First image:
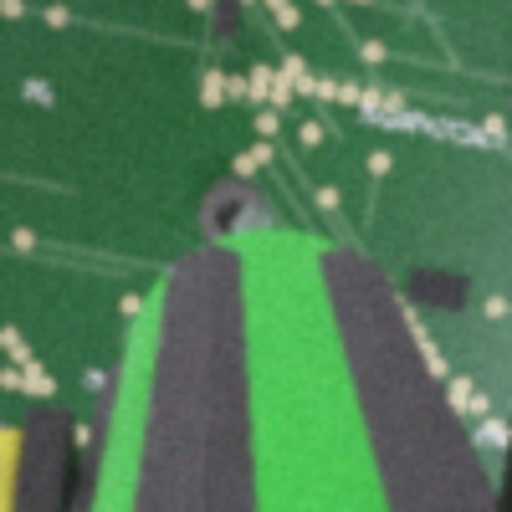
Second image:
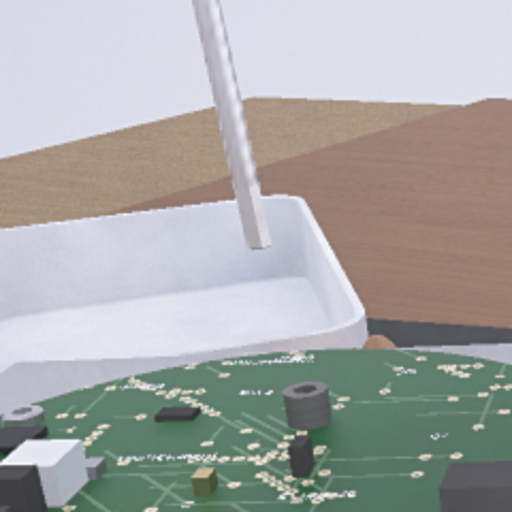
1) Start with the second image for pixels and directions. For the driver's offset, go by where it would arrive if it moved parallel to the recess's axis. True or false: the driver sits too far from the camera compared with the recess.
False
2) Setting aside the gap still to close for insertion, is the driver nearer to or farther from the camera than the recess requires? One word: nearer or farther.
nearer
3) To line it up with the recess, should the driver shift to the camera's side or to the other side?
the other side
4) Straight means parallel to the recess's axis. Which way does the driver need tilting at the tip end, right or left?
Left
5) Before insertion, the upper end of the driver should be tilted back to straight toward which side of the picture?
Right
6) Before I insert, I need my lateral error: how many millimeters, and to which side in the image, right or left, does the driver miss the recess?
4 mm, left
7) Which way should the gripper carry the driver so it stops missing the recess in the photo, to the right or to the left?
It should carry it to the right.
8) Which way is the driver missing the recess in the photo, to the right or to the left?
It's missing it to the left.
